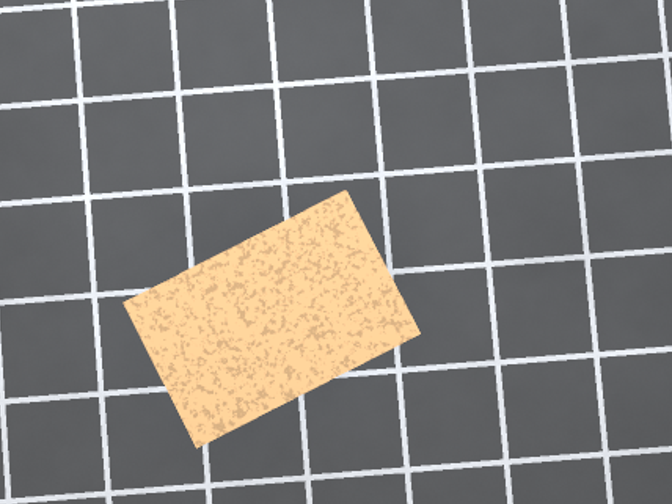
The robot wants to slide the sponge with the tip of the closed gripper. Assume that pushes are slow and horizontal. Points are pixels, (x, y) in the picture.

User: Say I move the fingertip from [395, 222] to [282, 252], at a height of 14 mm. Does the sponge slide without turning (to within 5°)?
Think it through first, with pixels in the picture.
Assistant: In the picture, it goes mostly left.
The center of mass is at [271, 321].
The push's line passes above the center of mass.
Pushing left, above the center of mass, turns it counterclockwise.
Answer: No
